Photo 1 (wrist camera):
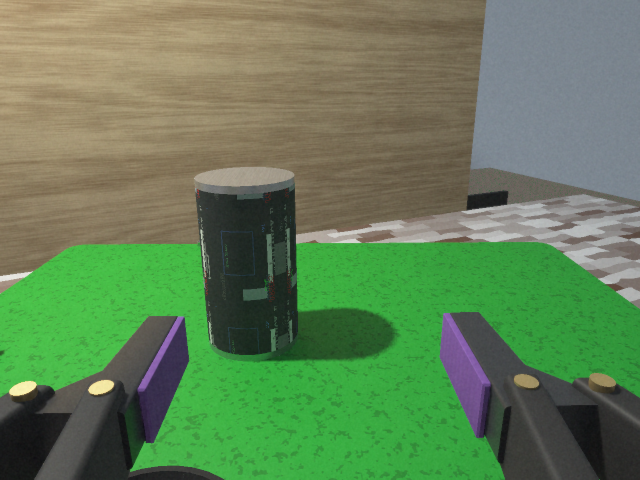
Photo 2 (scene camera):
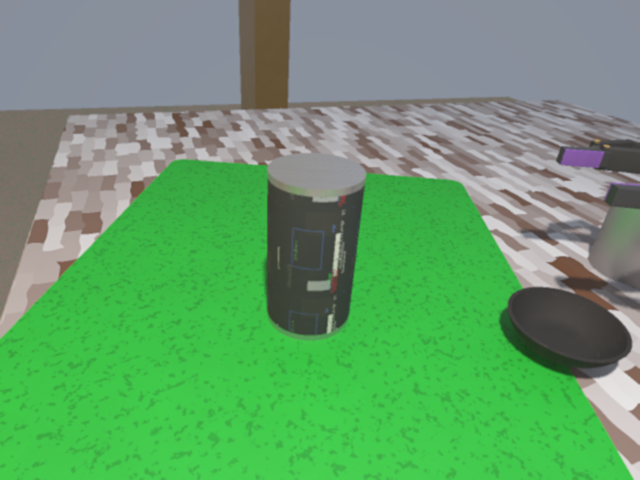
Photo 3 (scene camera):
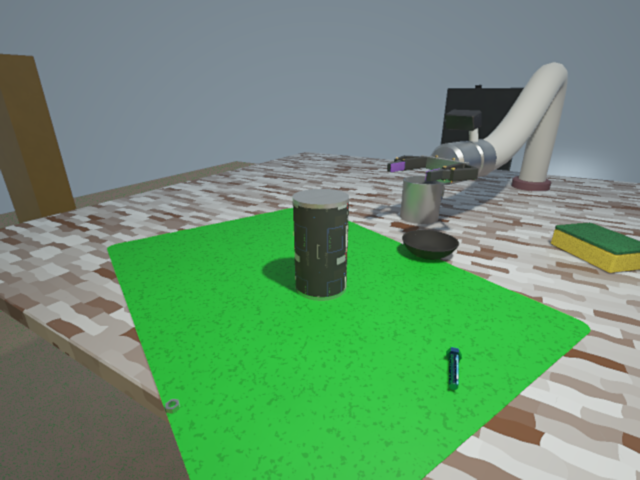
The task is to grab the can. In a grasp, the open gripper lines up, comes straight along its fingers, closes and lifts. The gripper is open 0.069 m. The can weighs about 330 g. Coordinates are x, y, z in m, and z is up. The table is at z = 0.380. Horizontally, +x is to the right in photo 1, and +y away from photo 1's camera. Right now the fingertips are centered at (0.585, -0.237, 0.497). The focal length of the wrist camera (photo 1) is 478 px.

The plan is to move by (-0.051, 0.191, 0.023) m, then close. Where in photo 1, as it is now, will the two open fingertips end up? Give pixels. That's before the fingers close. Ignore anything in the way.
(183, 150) and (292, 149)

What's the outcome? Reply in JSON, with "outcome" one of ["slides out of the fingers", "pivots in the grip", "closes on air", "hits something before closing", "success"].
{"outcome": "closes on air"}
